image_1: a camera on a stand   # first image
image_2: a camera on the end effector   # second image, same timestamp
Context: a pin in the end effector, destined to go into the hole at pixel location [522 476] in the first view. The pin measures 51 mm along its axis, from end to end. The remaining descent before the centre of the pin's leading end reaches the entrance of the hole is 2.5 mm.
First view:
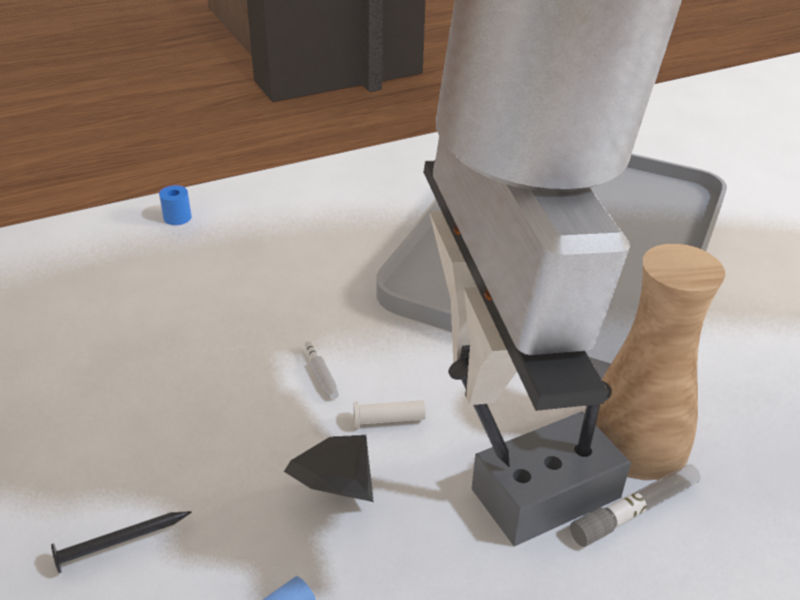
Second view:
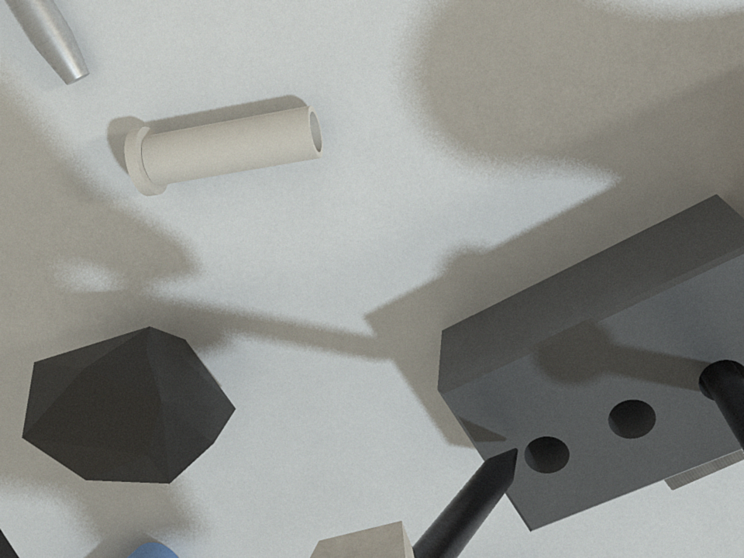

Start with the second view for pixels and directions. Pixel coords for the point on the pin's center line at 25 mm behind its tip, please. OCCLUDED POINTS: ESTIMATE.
[448, 535]
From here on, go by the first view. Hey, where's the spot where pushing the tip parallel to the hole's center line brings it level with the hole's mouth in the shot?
[508, 470]
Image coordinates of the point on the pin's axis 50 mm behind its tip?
[464, 369]
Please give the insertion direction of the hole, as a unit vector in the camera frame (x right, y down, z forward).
[-0.02, 0.78, 0.62]
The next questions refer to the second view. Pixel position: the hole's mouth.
[546, 455]
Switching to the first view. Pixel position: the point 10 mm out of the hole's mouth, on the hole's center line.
[524, 458]
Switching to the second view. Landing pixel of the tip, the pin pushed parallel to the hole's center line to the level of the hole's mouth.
[514, 441]
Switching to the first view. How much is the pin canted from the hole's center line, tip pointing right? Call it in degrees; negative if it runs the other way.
+24
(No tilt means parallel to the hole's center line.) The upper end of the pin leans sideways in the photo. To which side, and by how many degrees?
Left, 24°
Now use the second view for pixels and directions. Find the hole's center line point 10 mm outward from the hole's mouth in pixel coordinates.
[553, 494]
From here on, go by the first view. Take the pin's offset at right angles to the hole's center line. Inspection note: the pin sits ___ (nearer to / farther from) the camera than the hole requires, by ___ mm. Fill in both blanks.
Farther from, 1 mm
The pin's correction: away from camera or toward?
Toward the camera.
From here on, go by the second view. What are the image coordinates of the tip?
[515, 450]
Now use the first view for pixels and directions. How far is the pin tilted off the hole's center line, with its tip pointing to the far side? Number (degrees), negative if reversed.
-1
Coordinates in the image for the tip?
[508, 466]
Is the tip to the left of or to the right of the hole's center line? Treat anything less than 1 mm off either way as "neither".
Left
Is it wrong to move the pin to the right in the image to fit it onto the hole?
No
